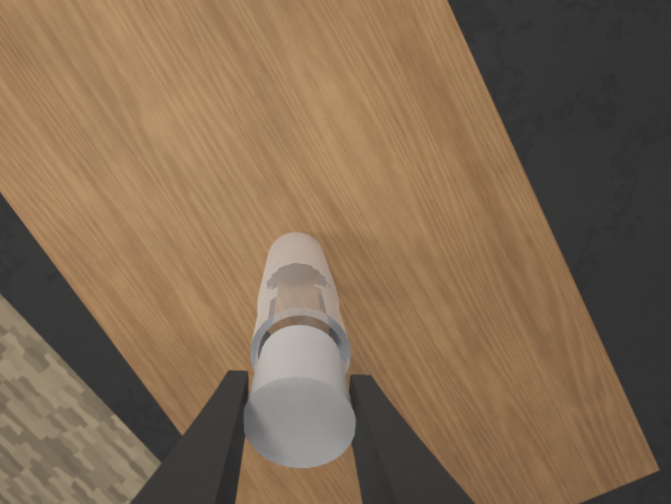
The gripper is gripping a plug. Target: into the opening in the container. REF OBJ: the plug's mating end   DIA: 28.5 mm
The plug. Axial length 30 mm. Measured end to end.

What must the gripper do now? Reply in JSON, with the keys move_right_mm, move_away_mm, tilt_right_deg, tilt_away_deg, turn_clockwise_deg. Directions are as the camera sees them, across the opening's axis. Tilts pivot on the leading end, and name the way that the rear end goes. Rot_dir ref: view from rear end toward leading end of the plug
{"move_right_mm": 0.1, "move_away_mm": 0.1, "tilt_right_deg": 2, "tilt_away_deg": -6, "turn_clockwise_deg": 0}
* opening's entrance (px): (300, 355)
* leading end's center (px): (300, 360)
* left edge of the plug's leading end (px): (260, 361)
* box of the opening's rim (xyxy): [258, 315, 343, 393]
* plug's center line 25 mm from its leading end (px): (298, 412)
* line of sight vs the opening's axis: 27°
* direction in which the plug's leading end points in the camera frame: [0.07, -0.34, 0.94]
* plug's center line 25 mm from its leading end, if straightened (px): (302, 405)
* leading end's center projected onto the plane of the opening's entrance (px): (300, 355)
